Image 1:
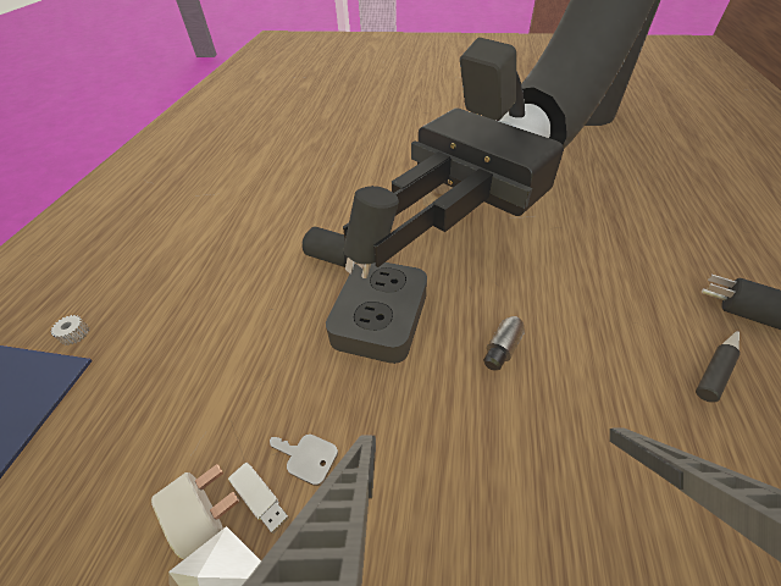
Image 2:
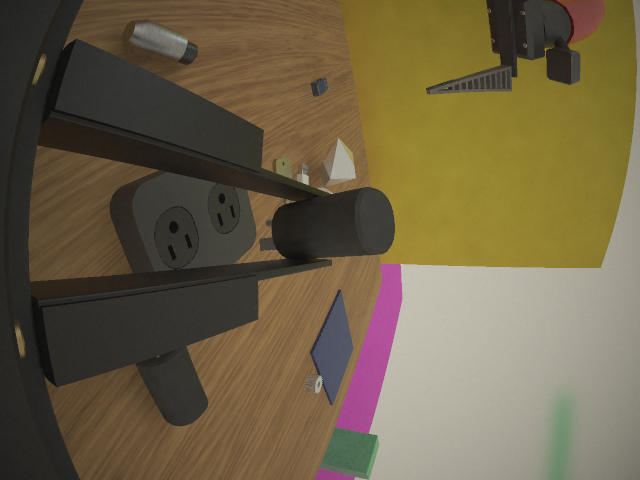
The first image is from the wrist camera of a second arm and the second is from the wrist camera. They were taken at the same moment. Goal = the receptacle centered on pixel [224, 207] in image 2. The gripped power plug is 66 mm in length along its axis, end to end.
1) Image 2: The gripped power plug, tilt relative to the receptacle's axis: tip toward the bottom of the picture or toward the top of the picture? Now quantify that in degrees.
down, 7 degrees

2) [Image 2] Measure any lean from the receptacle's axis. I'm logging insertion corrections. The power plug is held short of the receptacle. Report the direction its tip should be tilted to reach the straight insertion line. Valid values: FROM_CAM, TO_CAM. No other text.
TO_CAM

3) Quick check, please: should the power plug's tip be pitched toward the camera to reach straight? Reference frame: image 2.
Yes

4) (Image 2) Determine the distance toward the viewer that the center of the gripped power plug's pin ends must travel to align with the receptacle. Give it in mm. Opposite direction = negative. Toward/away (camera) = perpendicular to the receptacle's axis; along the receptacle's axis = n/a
-4.9

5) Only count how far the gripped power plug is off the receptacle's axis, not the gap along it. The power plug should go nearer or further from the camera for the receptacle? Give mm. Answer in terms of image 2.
Further, 4.9 mm.

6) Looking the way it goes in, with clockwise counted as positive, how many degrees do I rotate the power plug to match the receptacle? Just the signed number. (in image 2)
-27

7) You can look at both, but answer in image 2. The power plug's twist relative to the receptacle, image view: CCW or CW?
CW
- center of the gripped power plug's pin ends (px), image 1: [359, 272]
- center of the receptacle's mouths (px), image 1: [373, 315]
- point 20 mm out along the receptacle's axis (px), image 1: [371, 299]
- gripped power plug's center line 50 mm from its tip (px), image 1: [372, 215]
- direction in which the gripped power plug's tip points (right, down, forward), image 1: [-0.24, 0.75, 0.62]
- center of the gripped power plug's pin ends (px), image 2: [269, 235]
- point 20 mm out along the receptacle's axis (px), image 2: [251, 206]
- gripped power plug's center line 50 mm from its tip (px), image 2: [347, 224]
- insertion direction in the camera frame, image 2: [-0.93, -0.02, 0.36]
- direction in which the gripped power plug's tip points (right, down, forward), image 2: [-0.78, 0.09, 0.61]
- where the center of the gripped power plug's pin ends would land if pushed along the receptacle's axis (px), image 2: [219, 234]
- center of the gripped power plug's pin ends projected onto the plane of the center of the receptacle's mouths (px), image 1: [363, 302]

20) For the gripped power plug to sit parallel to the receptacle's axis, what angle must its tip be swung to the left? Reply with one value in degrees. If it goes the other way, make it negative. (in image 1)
-17

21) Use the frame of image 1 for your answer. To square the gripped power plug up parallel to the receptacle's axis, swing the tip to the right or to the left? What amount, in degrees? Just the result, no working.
right, 17 degrees
